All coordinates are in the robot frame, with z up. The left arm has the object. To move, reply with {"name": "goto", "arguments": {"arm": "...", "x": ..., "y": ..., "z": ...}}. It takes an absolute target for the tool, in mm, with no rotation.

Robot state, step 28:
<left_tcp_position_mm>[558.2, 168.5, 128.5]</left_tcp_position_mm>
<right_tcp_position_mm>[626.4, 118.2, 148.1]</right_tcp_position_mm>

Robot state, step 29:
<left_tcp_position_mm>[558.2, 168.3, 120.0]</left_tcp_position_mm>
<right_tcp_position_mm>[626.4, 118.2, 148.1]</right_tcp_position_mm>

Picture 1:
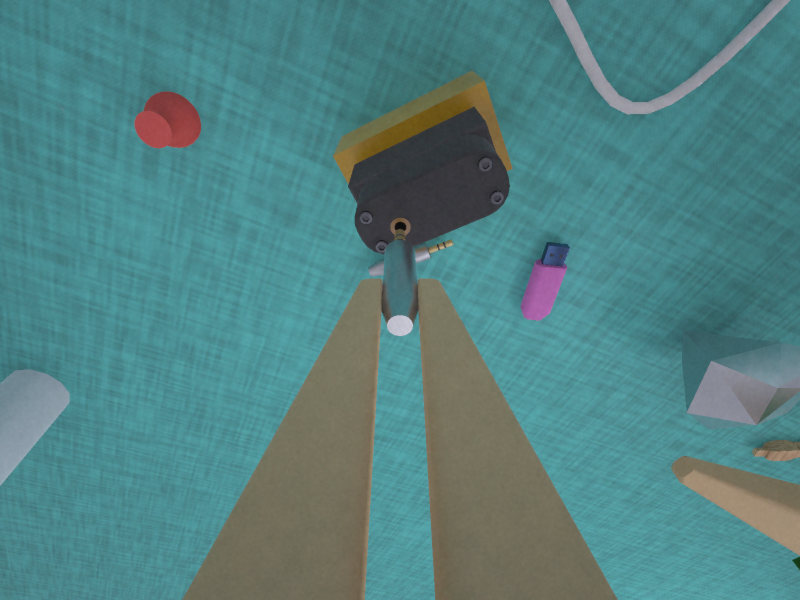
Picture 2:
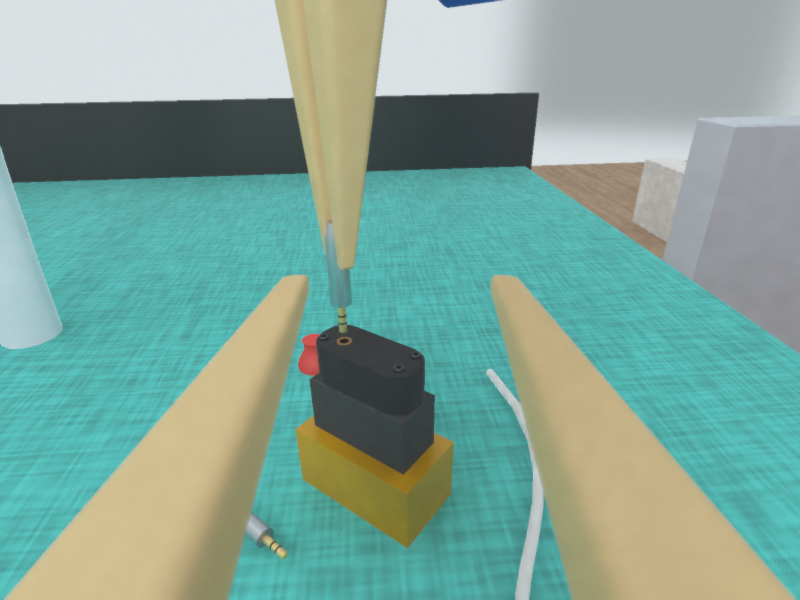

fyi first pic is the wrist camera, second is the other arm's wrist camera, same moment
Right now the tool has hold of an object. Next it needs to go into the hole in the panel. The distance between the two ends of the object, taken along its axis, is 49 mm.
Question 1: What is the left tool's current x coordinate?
558.2
